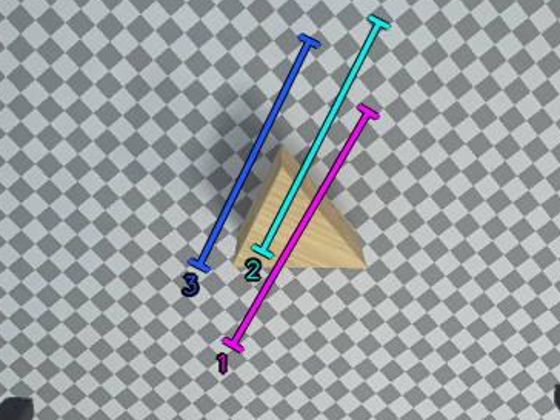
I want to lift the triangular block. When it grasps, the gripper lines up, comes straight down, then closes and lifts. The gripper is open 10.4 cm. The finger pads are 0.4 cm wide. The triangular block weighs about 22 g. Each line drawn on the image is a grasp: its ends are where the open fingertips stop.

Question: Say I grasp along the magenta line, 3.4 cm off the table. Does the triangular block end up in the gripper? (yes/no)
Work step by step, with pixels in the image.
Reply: Open fingertips: [232, 344] and [368, 111]
Way in: clear.
The fingers overlap it by 0.3 cm from their tips.
Width at the pads: 2.8 cm
Once gripped, the pads press on it about 25° from head-on.
Weight: about 22 g
Center of mass: [293, 218], 0.2 cm horizontally from the middle of where it's gripped
The pads can hold that.
Answer: yes
